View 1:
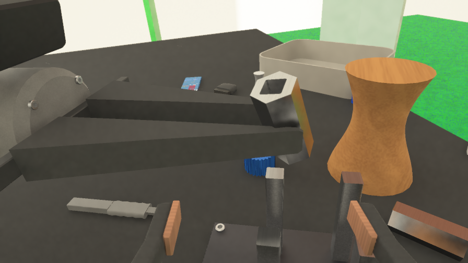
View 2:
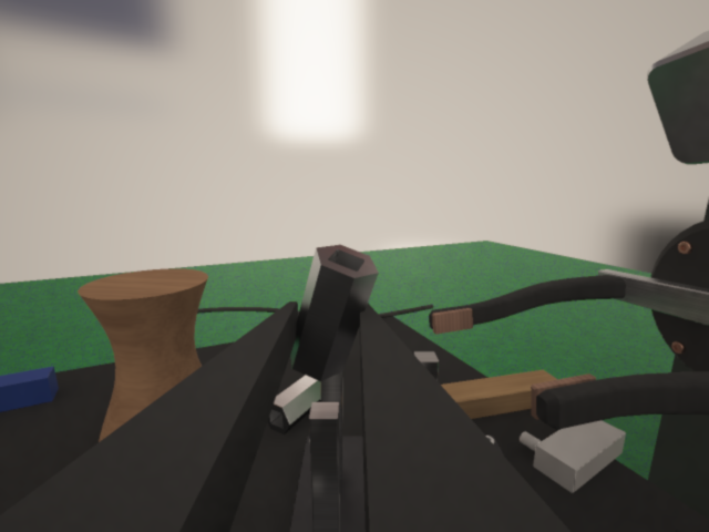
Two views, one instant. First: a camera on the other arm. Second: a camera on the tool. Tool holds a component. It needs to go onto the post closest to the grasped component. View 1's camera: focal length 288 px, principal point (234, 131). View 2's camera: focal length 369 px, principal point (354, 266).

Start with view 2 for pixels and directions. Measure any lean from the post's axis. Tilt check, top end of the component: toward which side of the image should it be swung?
Left
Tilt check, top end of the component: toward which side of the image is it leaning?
Right
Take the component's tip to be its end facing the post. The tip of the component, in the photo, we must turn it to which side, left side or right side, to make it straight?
right
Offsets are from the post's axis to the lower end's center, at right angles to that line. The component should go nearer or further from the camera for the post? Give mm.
Nearer, 10.0 mm.
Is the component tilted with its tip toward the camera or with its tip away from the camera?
It's tilted 15.9° with its tip away from the camera.
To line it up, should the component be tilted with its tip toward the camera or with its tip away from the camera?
Tilt it 15.9° with its tip toward the camera.
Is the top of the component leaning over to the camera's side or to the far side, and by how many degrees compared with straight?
To the camera's side, 15.9 degrees.
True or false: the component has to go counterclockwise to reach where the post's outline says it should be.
True.
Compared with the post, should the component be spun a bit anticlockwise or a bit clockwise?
anticlockwise
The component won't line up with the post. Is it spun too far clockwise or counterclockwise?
It's spun 14.8° too far clockwise.
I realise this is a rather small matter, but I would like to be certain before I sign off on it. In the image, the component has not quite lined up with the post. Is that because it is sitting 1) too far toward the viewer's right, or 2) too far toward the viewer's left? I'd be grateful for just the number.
2
